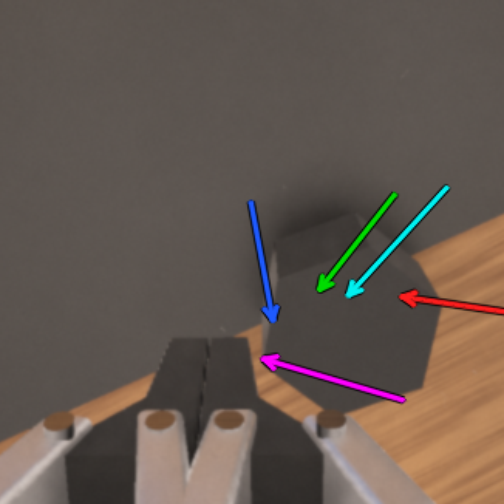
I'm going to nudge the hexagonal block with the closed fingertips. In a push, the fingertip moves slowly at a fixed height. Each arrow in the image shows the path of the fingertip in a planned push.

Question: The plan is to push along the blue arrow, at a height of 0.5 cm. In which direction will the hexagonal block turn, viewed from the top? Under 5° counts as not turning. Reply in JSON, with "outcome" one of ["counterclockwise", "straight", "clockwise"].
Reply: {"outcome": "counterclockwise"}
